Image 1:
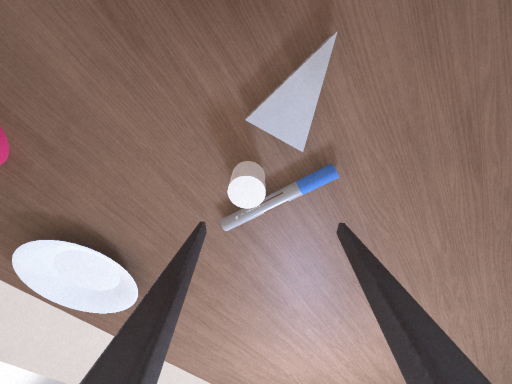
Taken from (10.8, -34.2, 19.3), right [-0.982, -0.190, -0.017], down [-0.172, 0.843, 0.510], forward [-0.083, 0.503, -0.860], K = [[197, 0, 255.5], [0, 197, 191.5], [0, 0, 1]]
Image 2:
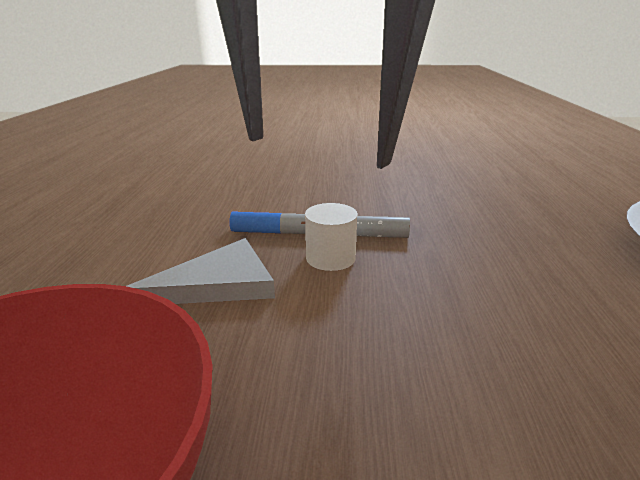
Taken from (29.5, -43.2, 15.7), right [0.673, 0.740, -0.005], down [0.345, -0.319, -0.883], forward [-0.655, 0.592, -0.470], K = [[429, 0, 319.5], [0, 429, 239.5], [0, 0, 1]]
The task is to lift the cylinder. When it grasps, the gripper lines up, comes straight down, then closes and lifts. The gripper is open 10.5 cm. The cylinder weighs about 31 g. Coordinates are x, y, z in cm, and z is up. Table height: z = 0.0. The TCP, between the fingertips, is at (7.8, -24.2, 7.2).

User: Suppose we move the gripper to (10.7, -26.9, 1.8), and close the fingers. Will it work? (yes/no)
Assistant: no
